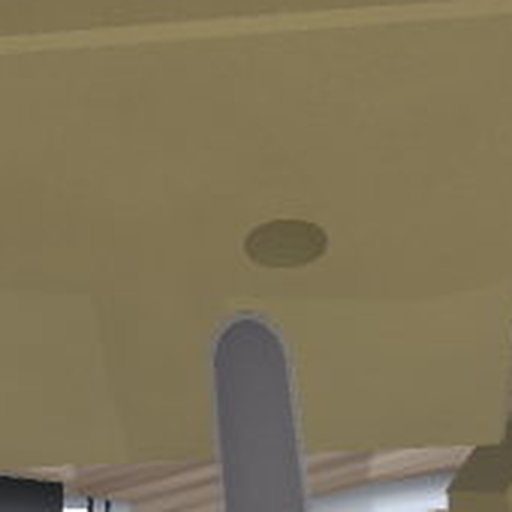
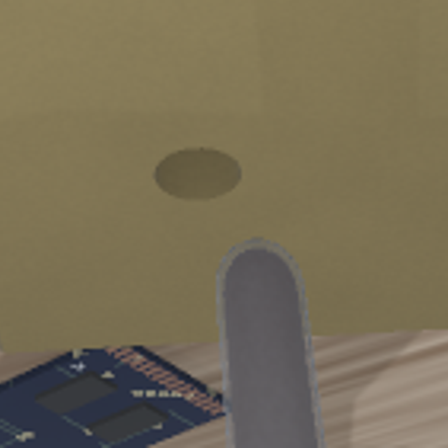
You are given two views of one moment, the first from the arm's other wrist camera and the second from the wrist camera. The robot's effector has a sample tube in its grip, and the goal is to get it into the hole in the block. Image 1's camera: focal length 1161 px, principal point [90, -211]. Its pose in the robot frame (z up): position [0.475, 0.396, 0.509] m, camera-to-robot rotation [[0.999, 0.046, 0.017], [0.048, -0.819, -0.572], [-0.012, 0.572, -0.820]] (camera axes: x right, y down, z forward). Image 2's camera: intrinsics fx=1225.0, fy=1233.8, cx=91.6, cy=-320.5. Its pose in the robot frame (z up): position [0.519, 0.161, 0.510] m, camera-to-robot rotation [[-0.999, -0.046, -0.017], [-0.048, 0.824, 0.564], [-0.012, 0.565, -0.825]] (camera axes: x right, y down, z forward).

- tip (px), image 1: [245, 317]
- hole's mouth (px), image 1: [285, 244]
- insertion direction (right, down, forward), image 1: [0.01, -0.57, 0.82]
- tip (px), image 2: [255, 246]
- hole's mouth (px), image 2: [197, 174]
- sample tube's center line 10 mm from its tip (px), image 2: [265, 345]
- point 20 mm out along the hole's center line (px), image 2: [210, 364]
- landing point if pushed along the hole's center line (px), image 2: [247, 171]
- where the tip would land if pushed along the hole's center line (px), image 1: [237, 247]
